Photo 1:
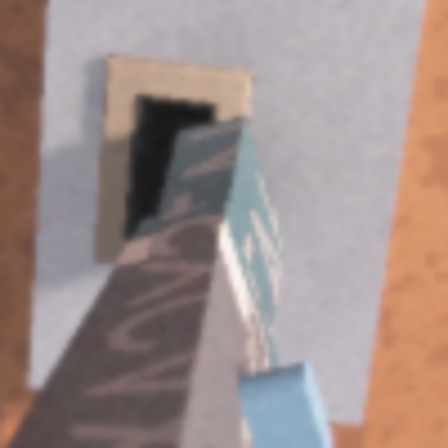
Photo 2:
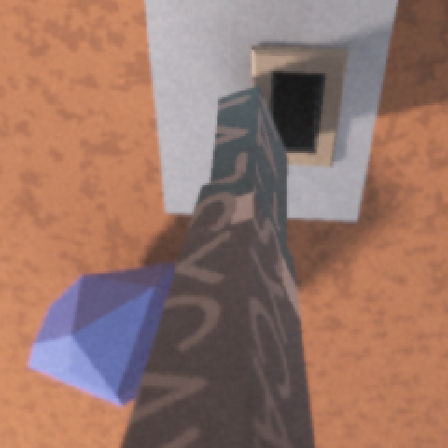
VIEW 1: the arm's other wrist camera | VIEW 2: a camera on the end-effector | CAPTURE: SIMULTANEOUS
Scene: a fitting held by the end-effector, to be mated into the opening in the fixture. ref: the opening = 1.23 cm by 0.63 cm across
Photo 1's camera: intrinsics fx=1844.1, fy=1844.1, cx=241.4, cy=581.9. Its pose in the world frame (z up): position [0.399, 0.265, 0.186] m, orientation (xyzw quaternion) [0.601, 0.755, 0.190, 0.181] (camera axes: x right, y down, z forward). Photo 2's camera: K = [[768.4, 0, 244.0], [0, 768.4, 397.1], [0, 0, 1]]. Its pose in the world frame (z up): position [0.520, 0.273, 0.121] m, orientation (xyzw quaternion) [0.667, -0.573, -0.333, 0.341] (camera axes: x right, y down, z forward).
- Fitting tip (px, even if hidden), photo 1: [232, 184]
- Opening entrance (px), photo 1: [169, 172]
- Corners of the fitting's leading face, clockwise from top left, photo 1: [182, 132], [245, 115], [280, 235], [220, 249]
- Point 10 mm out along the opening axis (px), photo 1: [160, 210]
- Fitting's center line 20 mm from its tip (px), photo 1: [214, 285]
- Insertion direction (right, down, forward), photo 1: [0.05, -0.50, 0.86]
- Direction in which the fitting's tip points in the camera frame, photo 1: [0.07, -0.57, 0.82]
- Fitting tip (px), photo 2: [254, 126]
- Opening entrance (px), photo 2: [295, 114]
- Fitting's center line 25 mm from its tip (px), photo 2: [248, 243]
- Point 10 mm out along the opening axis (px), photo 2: [294, 161]
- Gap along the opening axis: 2 mm
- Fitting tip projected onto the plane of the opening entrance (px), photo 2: [255, 115]
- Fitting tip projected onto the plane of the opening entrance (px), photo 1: [233, 175]
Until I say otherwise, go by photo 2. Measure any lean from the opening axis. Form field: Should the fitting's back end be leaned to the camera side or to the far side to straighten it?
The back end should be leaned 4.9° to the far side.
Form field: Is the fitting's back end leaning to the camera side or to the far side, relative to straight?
The back end leans 4.9° to the camera side.
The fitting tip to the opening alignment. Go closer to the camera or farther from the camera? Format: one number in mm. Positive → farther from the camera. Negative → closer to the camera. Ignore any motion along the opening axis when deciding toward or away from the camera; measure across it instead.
0
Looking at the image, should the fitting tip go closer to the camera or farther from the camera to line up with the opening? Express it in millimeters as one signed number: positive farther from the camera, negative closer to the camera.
0
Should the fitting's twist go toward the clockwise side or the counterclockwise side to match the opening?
clockwise
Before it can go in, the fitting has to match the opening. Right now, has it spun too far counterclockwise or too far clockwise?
counterclockwise
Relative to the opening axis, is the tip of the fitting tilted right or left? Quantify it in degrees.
0.8 deg left
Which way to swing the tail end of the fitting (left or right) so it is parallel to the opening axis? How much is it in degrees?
0.8 deg left
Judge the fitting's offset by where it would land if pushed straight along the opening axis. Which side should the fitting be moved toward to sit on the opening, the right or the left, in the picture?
right
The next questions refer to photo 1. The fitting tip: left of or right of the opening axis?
Right
